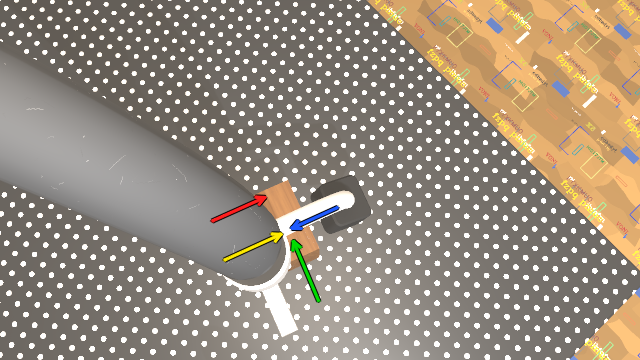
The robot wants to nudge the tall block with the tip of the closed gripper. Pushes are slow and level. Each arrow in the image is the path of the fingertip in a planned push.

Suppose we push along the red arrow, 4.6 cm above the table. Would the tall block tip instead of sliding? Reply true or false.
false
